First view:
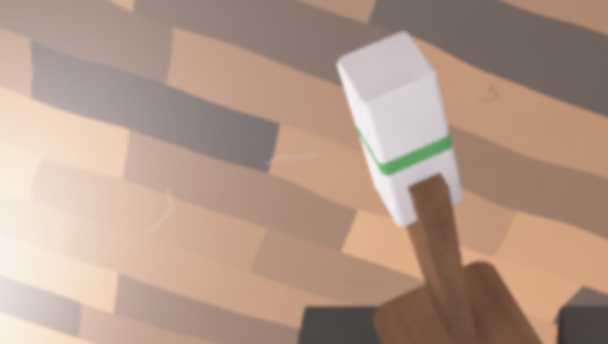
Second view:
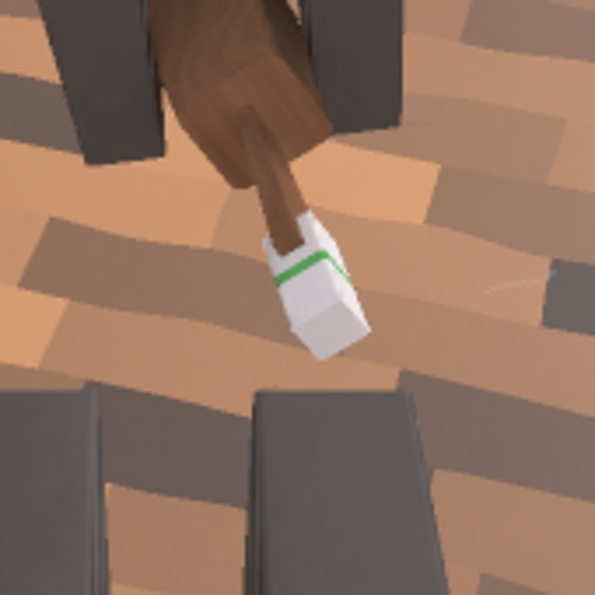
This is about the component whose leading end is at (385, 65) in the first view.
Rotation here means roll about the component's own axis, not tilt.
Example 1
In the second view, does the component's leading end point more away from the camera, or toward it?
Toward
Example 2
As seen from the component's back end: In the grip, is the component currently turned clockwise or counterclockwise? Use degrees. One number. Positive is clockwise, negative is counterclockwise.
25
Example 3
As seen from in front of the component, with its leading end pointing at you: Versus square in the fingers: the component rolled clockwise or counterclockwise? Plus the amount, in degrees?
25 deg counterclockwise
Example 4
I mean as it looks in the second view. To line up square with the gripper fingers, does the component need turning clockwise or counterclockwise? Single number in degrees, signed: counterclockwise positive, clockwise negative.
-25
